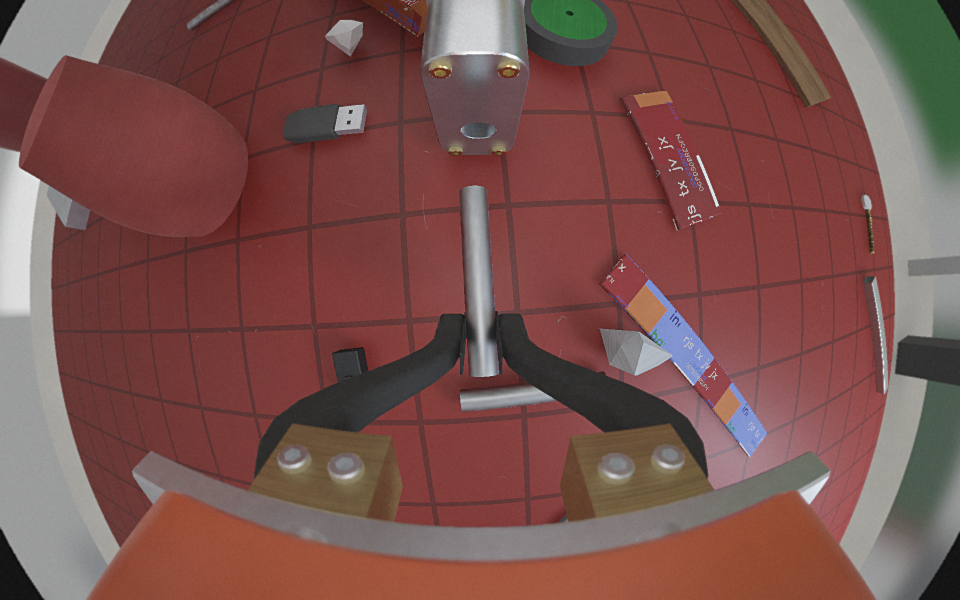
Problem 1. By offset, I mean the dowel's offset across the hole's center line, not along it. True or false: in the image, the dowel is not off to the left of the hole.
False
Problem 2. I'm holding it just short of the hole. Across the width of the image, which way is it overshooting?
To the left.
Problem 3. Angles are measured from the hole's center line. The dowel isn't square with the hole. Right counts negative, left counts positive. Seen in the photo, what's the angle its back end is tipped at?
-3°
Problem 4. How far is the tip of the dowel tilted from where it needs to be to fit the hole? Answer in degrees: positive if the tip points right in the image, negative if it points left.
-3°
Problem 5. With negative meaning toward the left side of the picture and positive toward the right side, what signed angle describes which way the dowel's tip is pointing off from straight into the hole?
-3°
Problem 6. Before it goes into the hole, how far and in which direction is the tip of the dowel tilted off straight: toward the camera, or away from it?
5° away from the camera
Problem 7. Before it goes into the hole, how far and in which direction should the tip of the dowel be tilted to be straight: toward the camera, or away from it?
5° toward the camera
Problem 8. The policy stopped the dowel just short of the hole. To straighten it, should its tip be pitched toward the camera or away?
Its tip should be pitched toward the camera.
